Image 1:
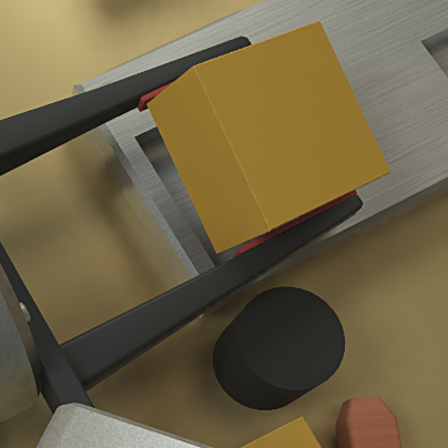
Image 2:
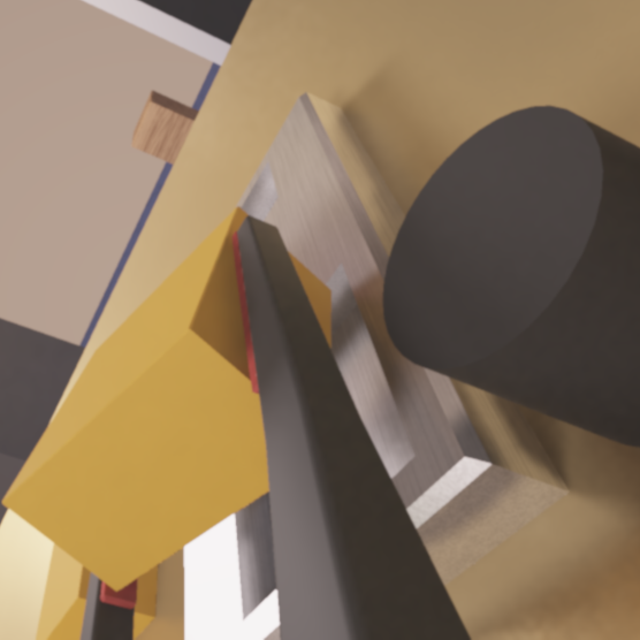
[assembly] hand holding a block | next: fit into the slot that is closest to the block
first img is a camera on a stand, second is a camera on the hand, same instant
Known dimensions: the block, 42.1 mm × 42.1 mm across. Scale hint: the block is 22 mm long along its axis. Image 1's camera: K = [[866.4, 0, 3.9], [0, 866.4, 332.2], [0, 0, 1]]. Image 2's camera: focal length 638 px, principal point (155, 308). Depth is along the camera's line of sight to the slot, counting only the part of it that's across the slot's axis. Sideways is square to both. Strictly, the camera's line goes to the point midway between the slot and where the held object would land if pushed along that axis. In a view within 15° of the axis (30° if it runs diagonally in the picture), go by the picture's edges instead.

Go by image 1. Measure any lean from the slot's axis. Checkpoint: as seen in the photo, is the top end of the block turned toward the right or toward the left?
right
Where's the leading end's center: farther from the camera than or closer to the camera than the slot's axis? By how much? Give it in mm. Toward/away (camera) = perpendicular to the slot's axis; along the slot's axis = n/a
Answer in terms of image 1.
closer, 4 mm
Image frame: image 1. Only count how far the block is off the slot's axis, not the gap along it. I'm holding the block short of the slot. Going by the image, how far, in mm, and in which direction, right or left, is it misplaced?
2 mm, left
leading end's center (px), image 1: (241, 153)
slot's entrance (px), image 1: (242, 167)
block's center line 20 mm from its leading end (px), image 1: (290, 124)
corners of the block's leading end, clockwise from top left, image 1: (146, 104), (265, 59), (330, 199), (216, 254)
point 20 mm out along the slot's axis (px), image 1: (264, 131)
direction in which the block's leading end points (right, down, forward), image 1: [-0.35, 0.16, 0.92]
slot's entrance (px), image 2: (294, 433)
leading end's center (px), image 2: (232, 430)
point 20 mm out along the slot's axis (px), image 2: (187, 396)
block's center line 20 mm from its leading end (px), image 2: (138, 351)
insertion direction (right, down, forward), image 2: [0.92, 0.34, 0.21]
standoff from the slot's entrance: 12 mm
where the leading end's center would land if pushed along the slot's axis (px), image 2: (298, 452)
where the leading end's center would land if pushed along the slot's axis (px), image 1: (229, 174)
